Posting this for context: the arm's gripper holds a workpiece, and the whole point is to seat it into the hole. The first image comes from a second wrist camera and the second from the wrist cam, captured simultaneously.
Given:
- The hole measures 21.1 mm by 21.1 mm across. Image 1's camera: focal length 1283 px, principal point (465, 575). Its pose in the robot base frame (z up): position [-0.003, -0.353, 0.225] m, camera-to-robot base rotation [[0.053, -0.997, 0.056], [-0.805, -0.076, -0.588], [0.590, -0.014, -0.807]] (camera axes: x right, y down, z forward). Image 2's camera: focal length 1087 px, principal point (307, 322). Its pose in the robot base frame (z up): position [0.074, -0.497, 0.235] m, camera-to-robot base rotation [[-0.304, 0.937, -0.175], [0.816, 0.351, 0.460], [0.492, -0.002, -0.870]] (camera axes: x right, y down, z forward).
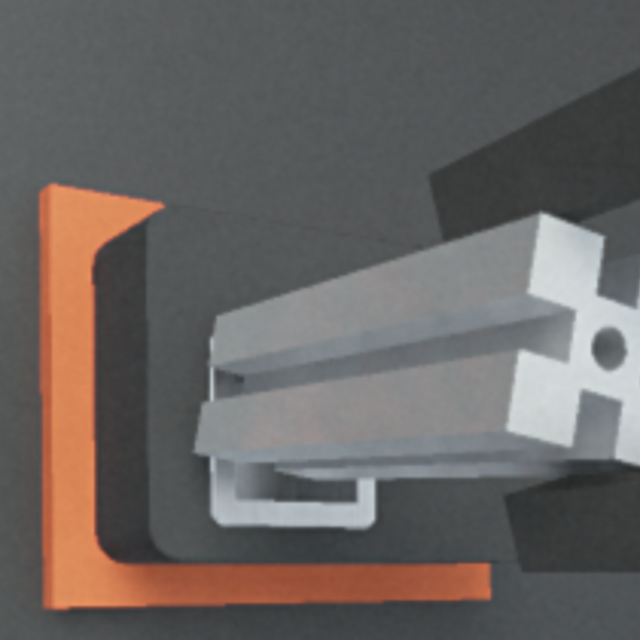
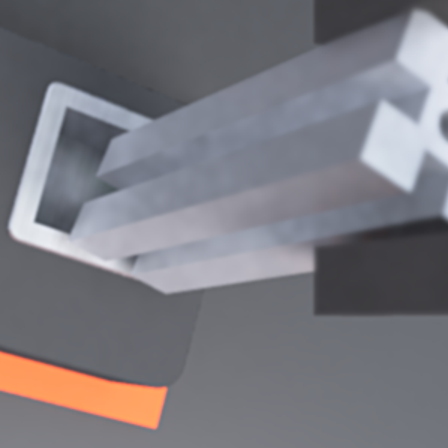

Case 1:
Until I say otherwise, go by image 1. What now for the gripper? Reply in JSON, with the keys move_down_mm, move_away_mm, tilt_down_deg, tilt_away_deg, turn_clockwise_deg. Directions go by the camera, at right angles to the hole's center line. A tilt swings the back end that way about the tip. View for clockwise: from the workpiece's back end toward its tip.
{"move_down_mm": 5.7, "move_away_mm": 4.9, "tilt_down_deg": -3, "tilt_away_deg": 5, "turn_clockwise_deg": -9}
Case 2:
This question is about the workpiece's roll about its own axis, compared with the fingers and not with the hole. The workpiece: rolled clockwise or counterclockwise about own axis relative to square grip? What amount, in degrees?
Clockwise, 25°
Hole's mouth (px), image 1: (297, 432)
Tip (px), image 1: (268, 400)
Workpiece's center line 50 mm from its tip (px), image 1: (441, 373)
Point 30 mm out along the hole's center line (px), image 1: (406, 409)
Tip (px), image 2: (139, 217)
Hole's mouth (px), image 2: (107, 184)
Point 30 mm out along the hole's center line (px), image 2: (173, 162)
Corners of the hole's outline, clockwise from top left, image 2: (66, 106), (176, 148), (146, 260), (33, 222)
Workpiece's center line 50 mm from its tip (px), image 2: (299, 170)
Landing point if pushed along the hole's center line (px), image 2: (133, 218)
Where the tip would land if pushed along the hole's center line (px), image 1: (260, 402)
